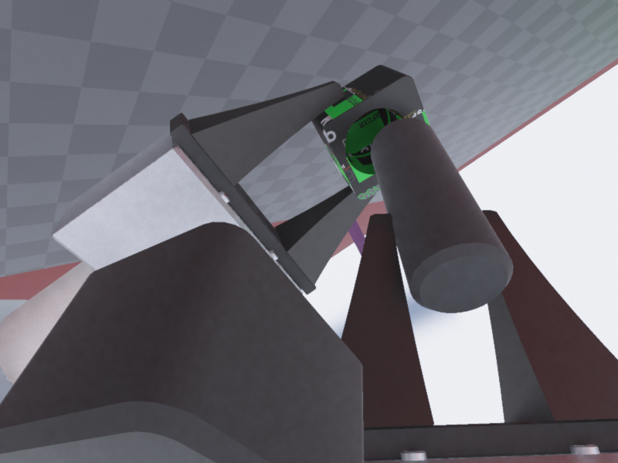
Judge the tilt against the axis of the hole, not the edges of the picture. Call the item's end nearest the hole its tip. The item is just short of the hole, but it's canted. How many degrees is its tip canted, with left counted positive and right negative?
-11°
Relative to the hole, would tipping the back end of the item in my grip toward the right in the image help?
Yes
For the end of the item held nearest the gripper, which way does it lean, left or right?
left
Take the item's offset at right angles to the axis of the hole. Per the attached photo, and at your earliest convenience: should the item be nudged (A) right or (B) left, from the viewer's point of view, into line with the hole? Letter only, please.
B
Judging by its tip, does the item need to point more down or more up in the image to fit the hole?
down
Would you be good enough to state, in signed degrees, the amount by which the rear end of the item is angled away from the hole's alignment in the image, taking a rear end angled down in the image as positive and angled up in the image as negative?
+9°
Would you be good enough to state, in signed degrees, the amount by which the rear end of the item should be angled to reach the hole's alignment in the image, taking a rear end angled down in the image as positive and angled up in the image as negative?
-9°
